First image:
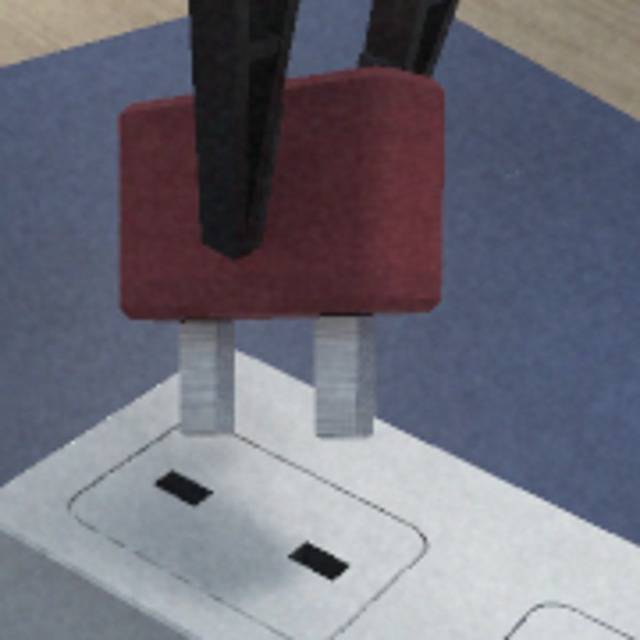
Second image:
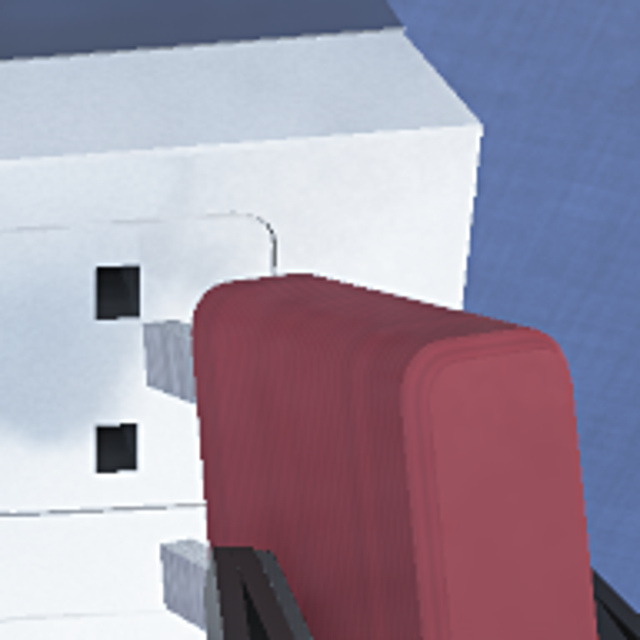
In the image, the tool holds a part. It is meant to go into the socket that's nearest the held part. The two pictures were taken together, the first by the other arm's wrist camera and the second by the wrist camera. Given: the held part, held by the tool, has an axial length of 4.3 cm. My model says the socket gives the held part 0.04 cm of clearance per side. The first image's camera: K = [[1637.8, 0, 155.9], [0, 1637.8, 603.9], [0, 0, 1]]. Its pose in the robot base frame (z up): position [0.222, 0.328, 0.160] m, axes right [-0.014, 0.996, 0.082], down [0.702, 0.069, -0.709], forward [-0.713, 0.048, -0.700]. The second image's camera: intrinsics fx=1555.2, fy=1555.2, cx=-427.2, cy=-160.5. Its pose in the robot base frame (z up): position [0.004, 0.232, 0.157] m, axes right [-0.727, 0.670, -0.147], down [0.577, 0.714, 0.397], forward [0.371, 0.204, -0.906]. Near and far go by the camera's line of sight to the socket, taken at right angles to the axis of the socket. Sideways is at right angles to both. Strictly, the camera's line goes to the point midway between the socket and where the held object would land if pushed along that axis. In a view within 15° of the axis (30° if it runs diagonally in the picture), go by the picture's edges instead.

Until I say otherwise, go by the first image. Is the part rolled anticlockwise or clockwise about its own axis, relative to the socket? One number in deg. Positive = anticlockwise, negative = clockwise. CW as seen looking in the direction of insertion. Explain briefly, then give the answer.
Across its tip, its midline runs from (188, 435) to (364, 438)
Matched to the socket, that would run from (180, 435) to (372, 438)
So it's rolled about 7° clockwise
Answer: -7
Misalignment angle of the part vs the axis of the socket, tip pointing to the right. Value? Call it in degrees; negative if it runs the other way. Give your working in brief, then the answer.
Tip at (272, 437)
30 mm back along its center line: (274, 199)
If it were straight, that would be at (319, 227)
The difference has a component of 52.1 px to the left
At about 8.19 px/mm, that's 52.1 / 8.19 = 6.4 mm
Its back end leans asin(6.4 / 30) = 12° that way, so its tip points to the right
Answer: +12
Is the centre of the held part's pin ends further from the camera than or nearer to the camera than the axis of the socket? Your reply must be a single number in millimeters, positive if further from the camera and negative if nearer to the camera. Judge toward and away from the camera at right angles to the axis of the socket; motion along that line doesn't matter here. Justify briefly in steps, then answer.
The first image: tip at (272, 437), socket at (250, 524)
The second image: tip at (166, 460), socket at (116, 372)
Let g be the gap along the axis, d the offset away from the first image's camera, and s the offset to the right in the first image
s ≈ 0.5 mm
In the first image it looks 11.6 mm out along the axis: 0.81 g + 0.59 d = 11.6
In the second image it looks 1.6 mm across the axis (right is positive): 0.99 d + 0.16 s = 1.6
Solving: g = 13.2 mm, d = 1.5 mm
Answer: +1.5
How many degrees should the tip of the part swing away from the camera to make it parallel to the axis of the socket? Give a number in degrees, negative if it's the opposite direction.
+32
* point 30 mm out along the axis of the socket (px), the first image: (292, 330)
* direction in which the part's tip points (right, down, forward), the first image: [0.00, 0.99, 0.13]
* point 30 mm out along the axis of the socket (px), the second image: (203, 599)
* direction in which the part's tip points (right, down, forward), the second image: [-0.27, 0.09, 0.96]
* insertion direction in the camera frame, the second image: [0.05, -0.39, 0.92]
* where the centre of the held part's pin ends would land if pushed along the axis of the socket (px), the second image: (131, 370)
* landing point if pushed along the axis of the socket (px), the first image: (254, 518)
